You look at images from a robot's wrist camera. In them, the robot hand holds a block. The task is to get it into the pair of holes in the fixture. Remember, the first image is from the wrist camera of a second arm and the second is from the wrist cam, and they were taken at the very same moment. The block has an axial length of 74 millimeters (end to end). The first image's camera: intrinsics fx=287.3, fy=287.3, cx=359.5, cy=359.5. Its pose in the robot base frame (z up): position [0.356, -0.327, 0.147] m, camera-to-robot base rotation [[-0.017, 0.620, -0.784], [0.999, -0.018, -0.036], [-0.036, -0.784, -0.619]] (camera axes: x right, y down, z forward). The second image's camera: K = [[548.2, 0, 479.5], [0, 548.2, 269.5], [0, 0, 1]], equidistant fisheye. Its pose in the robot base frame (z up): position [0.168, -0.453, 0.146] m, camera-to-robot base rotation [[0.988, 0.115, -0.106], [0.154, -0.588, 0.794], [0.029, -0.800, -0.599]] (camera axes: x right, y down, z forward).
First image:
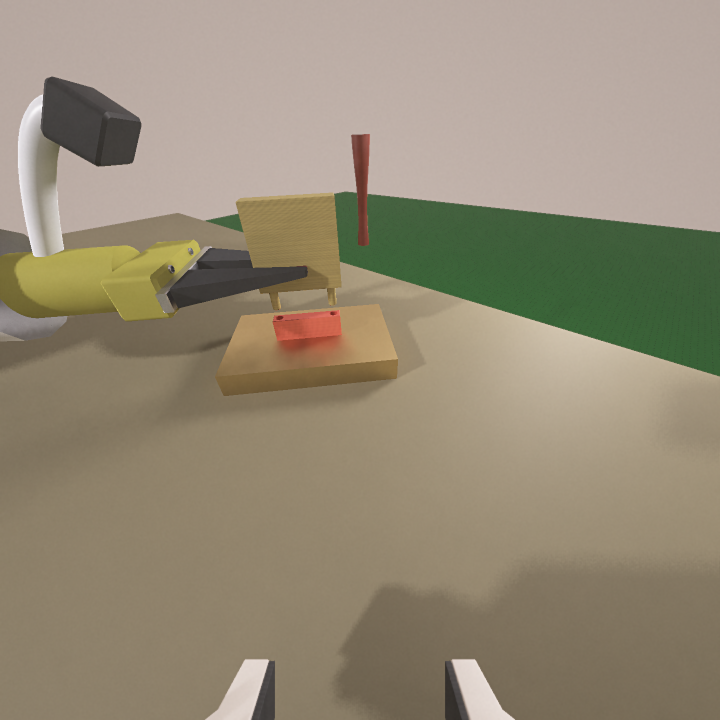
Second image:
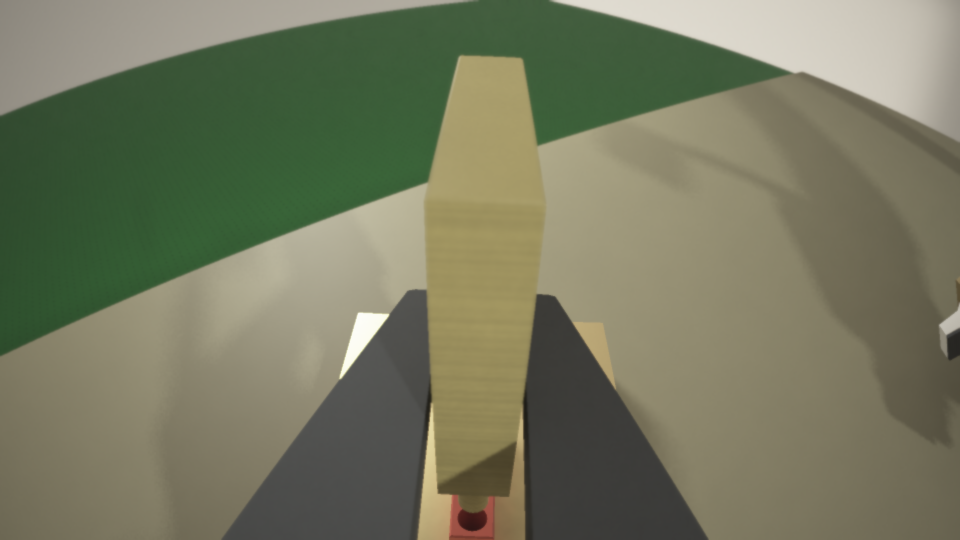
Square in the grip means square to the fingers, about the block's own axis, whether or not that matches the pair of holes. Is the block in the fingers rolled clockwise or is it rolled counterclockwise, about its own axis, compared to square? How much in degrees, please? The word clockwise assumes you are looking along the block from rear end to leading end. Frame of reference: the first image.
0°
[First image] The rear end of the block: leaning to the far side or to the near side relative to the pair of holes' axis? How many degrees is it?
0°
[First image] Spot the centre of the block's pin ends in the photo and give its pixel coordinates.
(305, 306)
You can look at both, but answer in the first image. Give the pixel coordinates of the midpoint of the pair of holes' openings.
(306, 315)
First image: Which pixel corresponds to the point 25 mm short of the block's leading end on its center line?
(299, 274)
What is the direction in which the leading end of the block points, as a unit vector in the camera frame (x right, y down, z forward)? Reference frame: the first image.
[0.04, 0.78, 0.62]
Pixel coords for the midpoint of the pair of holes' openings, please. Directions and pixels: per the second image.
(475, 441)
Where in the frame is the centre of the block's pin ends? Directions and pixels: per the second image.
(476, 421)
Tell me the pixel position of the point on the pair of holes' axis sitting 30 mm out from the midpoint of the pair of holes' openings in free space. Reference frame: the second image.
(479, 354)
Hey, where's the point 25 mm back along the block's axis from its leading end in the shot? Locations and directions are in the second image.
(479, 344)
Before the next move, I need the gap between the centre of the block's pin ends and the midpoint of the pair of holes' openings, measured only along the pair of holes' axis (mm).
7.9 mm
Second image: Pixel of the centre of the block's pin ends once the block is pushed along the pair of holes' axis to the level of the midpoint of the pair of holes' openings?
(475, 441)
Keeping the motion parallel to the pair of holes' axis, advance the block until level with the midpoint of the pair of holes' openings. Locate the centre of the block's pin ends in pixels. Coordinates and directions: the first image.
(306, 315)
